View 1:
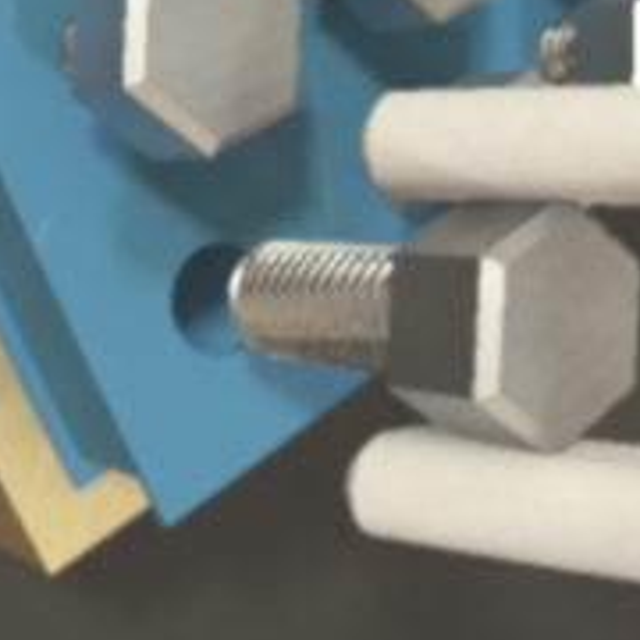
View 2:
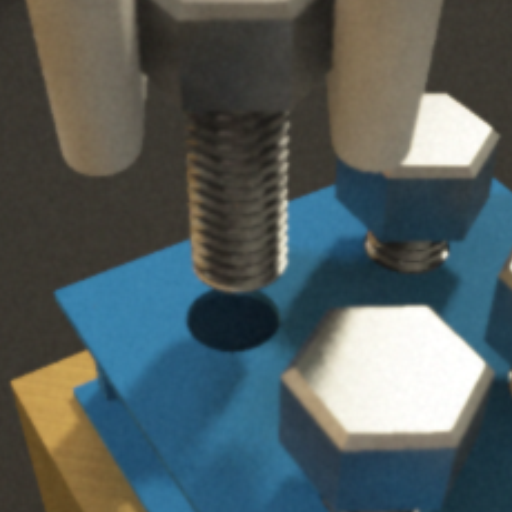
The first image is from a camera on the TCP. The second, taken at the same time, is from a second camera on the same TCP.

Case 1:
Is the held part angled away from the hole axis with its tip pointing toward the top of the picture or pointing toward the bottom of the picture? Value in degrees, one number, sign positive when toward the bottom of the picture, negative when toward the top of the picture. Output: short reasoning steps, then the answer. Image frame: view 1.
Tip at (274, 297)
30 mm back along its center line: (483, 319)
If it were straight, that would be at (483, 319)
The difference has a component of 0.0 px toward the top of the picture
At about 11.92 px/mm, that's 0.0 / 11.92 = 0.0 mm
Its tail end leans asin(0.0 / 30) = 0° that way
Final answer: 0
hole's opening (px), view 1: (219, 299)
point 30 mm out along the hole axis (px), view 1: (405, 321)
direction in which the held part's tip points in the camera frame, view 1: [-0.56, -0.01, 0.83]
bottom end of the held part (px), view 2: (238, 263)
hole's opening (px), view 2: (233, 317)
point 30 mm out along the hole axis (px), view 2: (229, 126)
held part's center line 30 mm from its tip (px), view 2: (235, 51)
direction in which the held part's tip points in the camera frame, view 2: [0.00, 0.73, 0.69]
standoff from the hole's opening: 9.7 mm
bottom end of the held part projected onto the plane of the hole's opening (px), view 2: (239, 318)
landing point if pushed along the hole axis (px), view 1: (221, 291)

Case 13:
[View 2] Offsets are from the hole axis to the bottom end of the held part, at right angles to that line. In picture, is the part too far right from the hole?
Yes

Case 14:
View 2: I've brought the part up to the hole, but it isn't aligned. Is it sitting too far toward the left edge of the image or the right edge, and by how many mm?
The right edge, 0.8 mm
